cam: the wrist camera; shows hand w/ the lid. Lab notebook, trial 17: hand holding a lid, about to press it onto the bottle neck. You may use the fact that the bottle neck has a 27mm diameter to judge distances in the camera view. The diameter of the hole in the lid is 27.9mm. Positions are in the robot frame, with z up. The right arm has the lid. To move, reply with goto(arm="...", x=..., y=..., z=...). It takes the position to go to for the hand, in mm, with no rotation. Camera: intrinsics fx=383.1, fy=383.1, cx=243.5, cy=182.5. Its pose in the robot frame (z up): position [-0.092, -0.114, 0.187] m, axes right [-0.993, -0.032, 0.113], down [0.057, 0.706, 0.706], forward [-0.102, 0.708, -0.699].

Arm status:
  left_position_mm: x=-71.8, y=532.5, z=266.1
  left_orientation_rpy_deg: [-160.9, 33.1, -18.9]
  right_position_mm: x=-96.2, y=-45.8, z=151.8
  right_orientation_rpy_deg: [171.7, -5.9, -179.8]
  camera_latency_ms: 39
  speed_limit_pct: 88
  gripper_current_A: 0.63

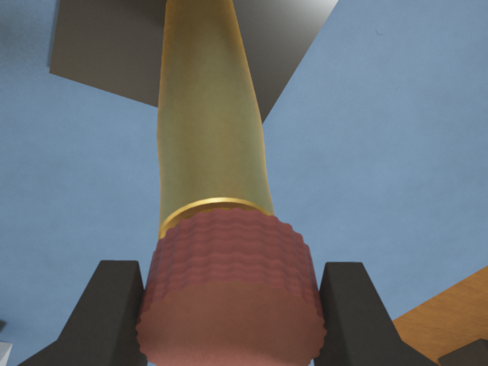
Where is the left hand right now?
x=-71.8, y=532.5, z=266.1

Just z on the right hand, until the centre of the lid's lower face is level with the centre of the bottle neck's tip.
goto(arm="right", x=-96.2, y=-45.8, z=143.7)
